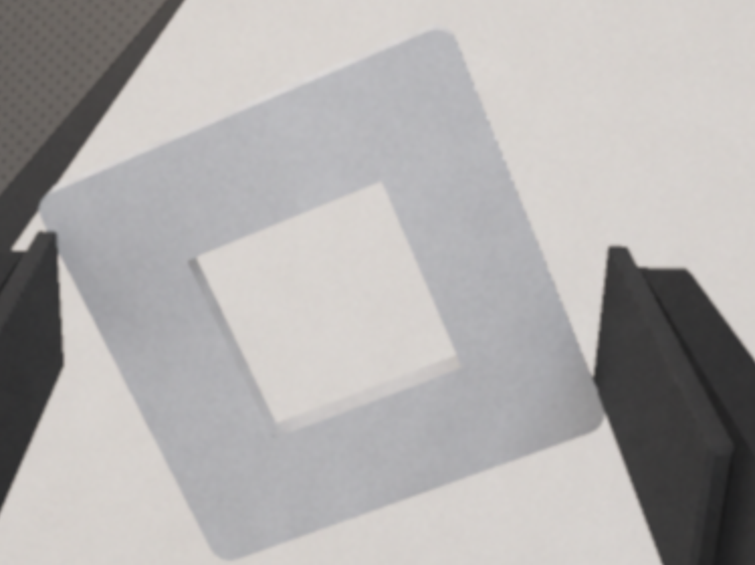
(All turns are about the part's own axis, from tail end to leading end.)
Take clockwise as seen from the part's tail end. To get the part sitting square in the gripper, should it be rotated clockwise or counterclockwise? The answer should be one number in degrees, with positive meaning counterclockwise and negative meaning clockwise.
-24.9
